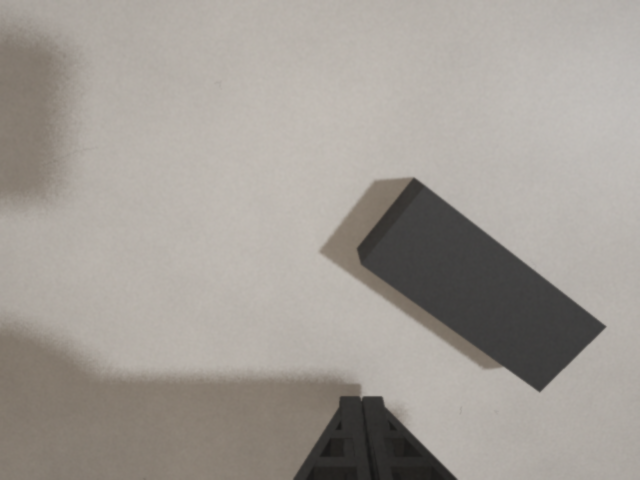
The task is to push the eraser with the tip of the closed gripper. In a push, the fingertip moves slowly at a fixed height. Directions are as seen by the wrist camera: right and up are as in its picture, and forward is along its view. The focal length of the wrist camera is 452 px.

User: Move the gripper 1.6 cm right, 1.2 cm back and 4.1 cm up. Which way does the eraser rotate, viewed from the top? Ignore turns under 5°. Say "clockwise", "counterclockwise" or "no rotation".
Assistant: clockwise

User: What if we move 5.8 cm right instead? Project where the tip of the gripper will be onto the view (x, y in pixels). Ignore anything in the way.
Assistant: (605, 412)
